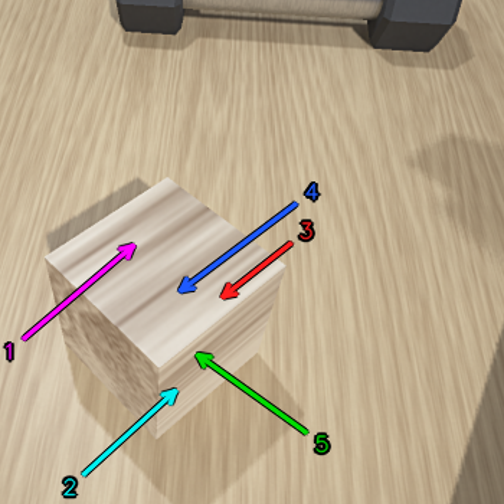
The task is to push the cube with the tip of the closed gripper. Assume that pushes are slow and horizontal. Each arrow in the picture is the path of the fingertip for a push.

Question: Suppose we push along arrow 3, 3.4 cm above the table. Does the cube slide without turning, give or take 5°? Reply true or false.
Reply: false
